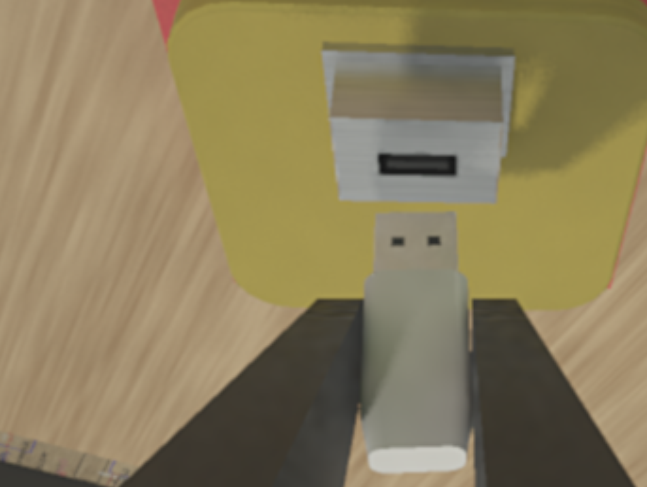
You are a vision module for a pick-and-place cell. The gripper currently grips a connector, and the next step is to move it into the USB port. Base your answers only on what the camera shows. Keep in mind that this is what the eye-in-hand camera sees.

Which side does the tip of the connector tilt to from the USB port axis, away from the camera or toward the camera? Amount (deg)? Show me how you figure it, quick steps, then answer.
Tip at (416, 221)
30 mm back along its center line: (417, 396)
If it were straight, that would be at (410, 396)
The difference has a component of 0.4 px toward the camera
At about 3.72 px/mm, that's 0.4 / 3.72 = 0.1 mm
Its back end leans asin(0.1 / 30) = 0° that way
So: 0 deg
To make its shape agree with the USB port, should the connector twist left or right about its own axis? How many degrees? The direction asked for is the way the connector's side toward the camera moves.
right, 1 deg
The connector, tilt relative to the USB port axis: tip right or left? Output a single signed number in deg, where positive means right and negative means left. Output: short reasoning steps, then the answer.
Tip at (416, 221)
30 mm back along its center line: (417, 396)
If it were straight, that would be at (410, 396)
The difference has a component of 7.1 px right
At about 7.64 px/mm, that's 7.1 / 7.64 = 0.9 mm
Its back end leans asin(0.9 / 30) = 2° that way, so its tip points left
So: -2
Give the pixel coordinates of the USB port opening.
(417, 164)
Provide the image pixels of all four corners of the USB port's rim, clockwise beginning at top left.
(377, 152), (457, 154), (457, 176), (378, 174)
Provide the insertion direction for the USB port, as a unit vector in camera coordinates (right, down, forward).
[-0.03, -0.81, 0.58]
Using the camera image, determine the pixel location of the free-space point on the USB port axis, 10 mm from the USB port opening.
(415, 213)
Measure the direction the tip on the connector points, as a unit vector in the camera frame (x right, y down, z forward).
[-0.06, -0.81, 0.58]
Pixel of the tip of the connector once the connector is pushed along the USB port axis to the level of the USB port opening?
(418, 163)
